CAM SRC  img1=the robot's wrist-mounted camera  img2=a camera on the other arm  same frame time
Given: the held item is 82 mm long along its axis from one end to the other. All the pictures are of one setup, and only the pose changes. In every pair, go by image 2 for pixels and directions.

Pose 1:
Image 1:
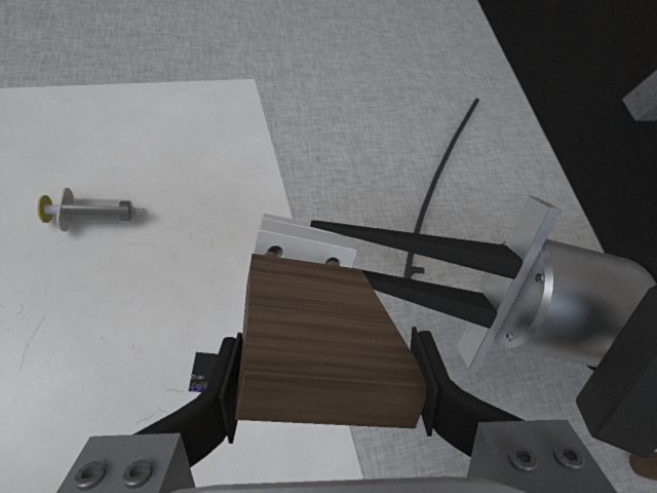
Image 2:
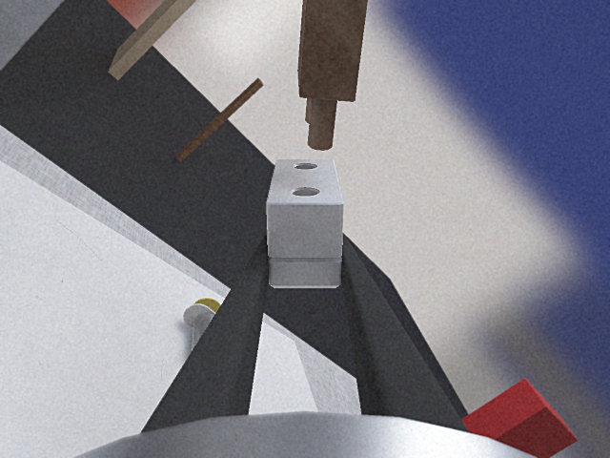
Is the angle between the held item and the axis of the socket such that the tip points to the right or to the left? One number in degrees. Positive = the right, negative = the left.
-4.8
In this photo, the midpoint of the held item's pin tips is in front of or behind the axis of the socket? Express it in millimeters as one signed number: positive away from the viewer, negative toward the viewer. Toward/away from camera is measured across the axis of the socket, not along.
2.4
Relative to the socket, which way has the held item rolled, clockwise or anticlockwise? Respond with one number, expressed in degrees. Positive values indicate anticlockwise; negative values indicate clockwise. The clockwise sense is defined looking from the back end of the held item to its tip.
1.4

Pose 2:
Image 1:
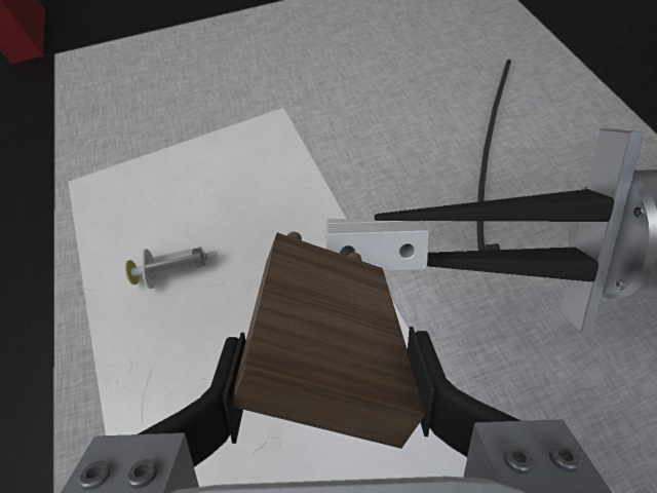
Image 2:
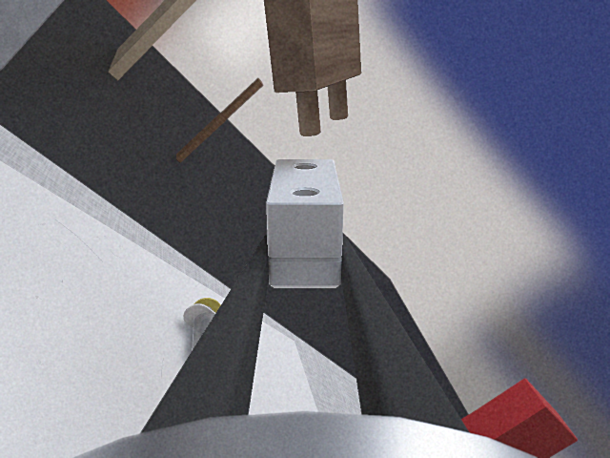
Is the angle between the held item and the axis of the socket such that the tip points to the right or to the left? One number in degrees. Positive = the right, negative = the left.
5.5
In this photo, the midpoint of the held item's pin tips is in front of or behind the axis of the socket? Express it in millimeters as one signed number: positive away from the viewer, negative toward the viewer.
24.0
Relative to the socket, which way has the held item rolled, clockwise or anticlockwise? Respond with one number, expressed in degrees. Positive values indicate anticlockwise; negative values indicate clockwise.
-22.7
